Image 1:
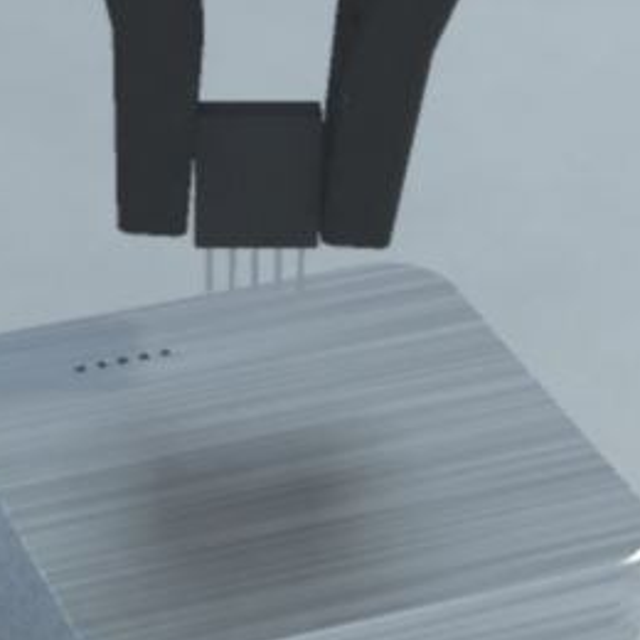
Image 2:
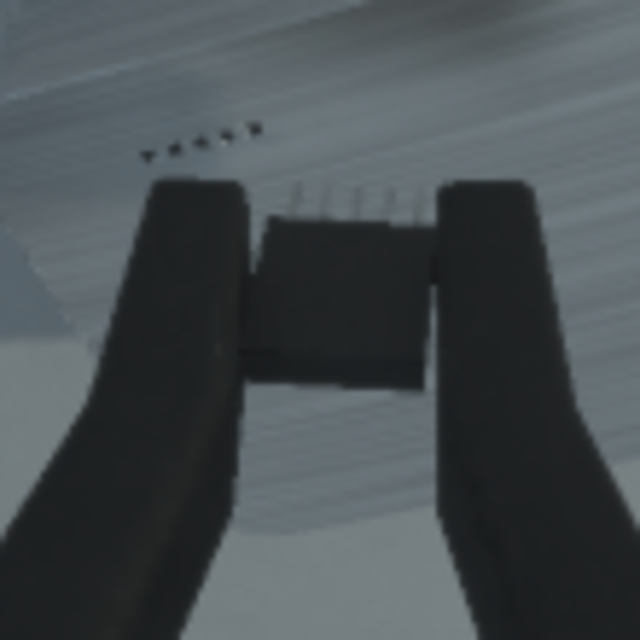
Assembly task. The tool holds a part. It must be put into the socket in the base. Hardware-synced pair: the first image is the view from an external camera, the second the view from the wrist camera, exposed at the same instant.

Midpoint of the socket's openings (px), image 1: (123, 359)
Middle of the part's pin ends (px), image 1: (254, 289)
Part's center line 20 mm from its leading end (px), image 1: (257, 129)
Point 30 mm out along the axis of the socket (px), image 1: (129, 127)
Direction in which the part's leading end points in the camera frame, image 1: [0.00, 0.87, 0.49]
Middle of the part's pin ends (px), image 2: (359, 189)
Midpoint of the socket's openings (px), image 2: (200, 144)
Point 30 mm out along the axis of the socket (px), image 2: (150, 389)
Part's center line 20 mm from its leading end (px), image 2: (334, 348)
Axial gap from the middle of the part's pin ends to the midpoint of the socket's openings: 8.1 mm
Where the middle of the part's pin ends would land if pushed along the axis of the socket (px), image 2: (366, 128)
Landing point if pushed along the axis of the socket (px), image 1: (251, 349)
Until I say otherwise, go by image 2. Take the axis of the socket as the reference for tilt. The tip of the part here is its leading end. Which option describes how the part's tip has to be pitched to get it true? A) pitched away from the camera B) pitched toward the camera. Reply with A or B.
B
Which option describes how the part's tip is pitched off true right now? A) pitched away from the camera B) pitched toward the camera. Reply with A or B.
A
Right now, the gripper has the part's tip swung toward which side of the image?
Right
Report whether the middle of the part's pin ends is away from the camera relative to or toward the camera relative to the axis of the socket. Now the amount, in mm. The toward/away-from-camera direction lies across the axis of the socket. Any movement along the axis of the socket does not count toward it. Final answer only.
Toward, 4.8 mm
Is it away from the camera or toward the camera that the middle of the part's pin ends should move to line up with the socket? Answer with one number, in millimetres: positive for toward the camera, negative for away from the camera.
-4.8
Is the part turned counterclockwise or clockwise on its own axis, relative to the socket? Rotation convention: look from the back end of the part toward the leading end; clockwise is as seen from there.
Clockwise
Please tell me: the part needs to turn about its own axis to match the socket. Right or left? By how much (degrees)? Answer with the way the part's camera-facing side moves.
Left, 21°
